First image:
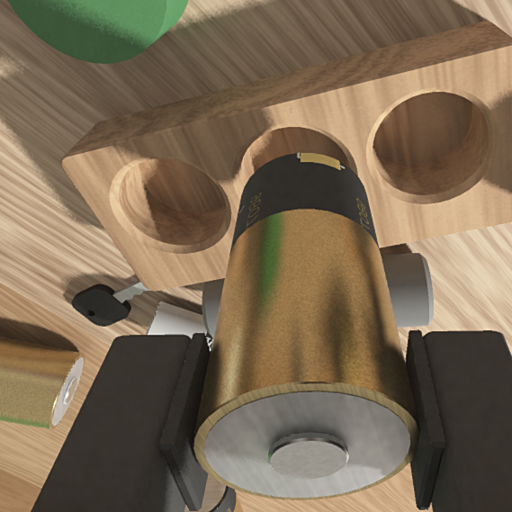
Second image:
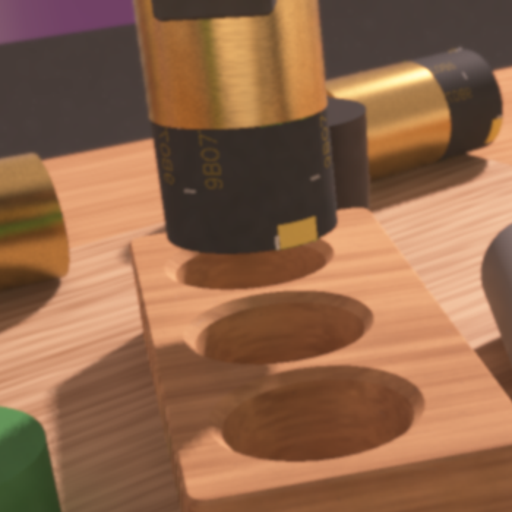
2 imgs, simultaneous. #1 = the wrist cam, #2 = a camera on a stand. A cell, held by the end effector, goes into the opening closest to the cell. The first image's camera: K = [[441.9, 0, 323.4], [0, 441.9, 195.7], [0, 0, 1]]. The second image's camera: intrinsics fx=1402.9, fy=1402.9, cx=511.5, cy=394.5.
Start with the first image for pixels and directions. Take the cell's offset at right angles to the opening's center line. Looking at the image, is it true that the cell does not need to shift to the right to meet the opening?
Yes
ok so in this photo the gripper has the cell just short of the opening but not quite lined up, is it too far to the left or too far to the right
too far to the right
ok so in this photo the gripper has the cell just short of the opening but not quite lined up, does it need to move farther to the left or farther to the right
farther to the left
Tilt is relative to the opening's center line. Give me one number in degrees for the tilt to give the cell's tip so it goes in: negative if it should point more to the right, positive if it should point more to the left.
-3°
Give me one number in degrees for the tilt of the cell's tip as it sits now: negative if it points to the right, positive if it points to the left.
+3°
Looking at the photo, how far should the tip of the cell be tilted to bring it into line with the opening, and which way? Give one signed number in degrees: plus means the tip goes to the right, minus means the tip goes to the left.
3°
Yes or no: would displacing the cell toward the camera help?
No
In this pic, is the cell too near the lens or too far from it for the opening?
Too near
